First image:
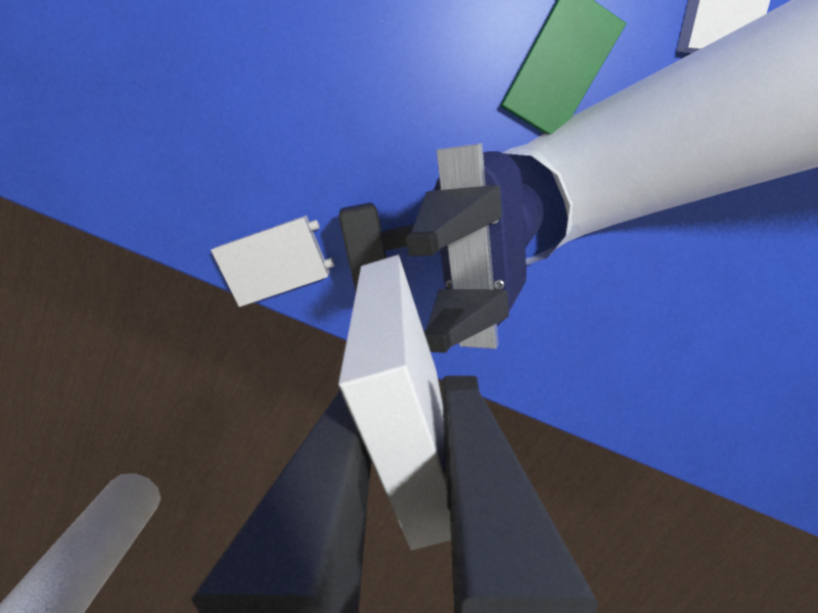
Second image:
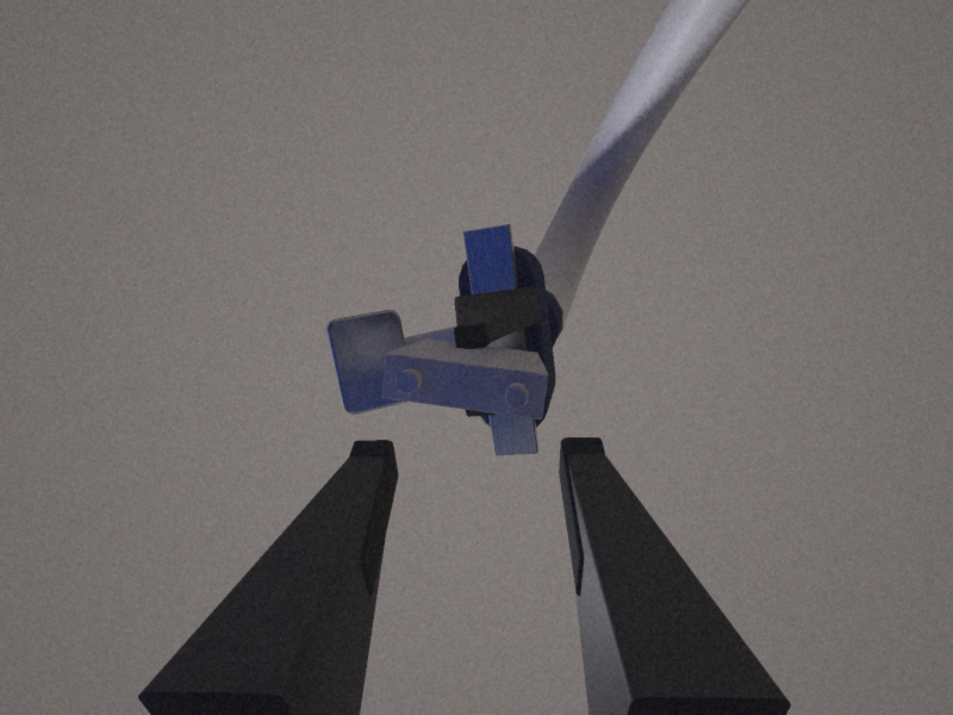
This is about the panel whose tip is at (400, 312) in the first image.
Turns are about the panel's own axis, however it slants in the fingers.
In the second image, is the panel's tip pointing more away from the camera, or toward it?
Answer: Toward
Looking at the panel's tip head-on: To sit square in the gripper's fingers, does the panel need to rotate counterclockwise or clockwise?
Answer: Counterclockwise
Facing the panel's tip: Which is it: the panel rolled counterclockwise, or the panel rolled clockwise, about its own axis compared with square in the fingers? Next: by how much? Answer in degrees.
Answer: Clockwise, 15°
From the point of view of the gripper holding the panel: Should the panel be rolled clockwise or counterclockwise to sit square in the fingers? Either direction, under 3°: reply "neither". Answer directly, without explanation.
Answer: Clockwise
